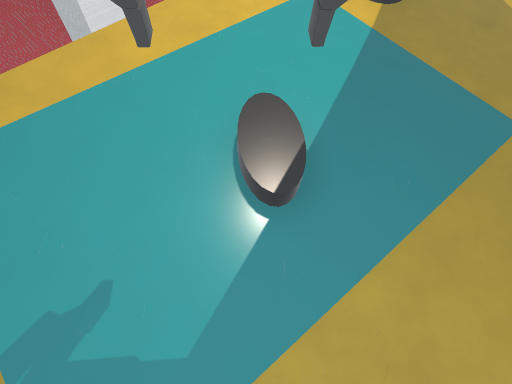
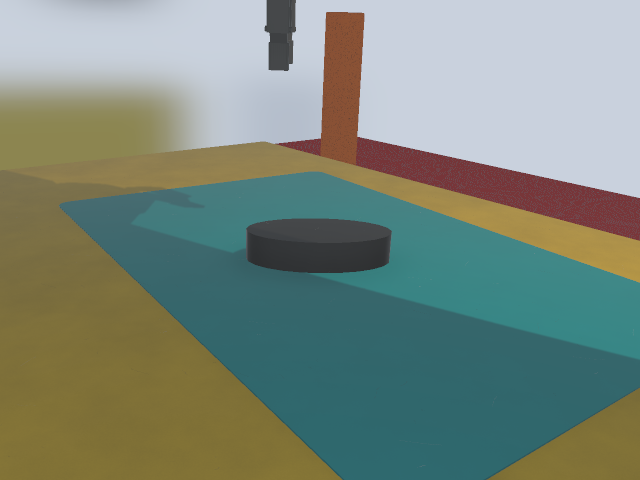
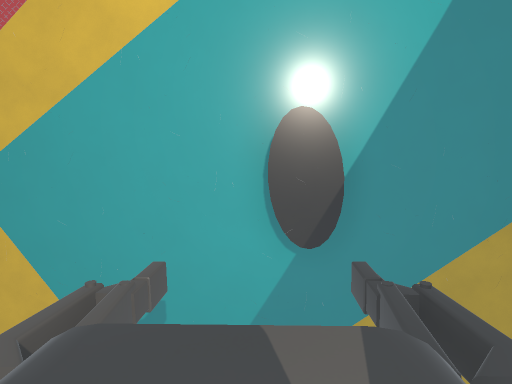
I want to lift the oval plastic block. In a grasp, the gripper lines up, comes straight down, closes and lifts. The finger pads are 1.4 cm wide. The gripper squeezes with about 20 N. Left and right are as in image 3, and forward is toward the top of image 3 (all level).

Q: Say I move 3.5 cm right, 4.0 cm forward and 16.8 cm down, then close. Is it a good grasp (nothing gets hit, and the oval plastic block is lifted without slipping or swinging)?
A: Yes.

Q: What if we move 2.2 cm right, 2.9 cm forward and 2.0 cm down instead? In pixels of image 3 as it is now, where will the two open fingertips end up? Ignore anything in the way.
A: (215, 216) and (384, 214)

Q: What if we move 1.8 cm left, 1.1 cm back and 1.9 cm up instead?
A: (118, 312) and (321, 314)
